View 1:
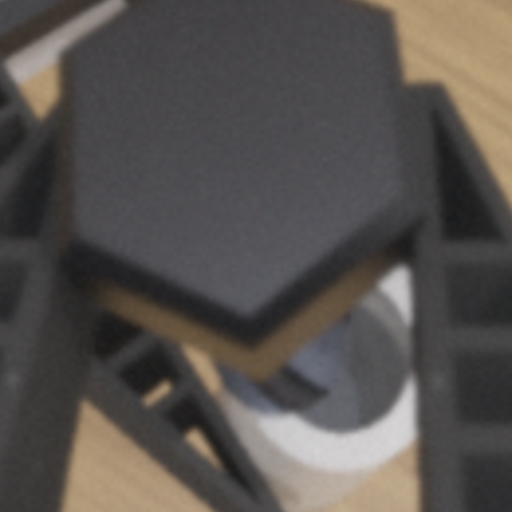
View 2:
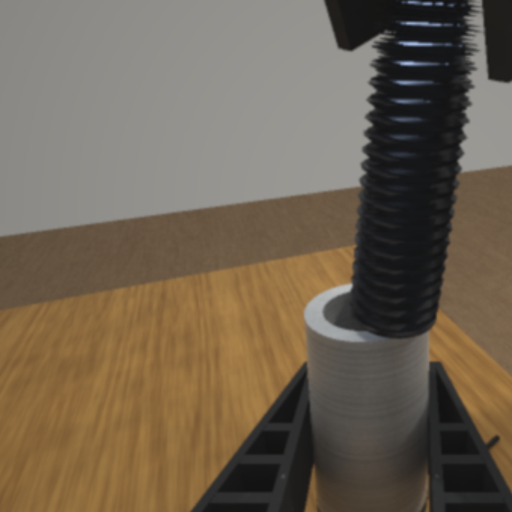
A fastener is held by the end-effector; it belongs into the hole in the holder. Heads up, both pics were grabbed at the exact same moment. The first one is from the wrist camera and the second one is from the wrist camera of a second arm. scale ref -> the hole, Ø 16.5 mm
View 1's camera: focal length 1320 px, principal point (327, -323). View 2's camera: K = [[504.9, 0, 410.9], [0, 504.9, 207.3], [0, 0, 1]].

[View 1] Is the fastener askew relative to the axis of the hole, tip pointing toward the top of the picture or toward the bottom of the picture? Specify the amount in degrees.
0.2° down
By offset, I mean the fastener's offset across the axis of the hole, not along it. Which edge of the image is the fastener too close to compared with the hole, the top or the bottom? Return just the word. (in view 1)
top
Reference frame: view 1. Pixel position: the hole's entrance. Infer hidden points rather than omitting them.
(340, 350)
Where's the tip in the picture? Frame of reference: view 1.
(280, 338)
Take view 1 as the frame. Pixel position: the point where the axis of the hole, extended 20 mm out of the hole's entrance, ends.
(367, 309)
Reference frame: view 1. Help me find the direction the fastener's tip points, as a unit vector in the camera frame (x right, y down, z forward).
[0.02, 0.61, 0.79]
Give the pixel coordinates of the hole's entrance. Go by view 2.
(367, 308)
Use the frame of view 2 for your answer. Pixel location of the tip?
(393, 313)
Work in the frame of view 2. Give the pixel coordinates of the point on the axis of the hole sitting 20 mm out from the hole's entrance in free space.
(364, 205)
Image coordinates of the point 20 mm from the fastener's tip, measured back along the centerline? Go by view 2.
(405, 209)
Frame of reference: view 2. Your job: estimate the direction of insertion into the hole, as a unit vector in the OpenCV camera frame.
[0.00, 0.96, 0.28]
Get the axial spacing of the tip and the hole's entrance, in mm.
1.5
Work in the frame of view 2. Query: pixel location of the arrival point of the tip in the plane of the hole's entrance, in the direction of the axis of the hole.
(393, 321)
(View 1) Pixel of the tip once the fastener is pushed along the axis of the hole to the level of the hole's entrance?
(279, 341)
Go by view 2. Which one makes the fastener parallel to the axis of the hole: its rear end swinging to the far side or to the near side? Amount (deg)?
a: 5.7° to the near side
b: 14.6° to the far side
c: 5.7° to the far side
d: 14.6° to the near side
c
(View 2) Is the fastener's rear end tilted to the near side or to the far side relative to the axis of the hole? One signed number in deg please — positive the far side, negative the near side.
-5.7
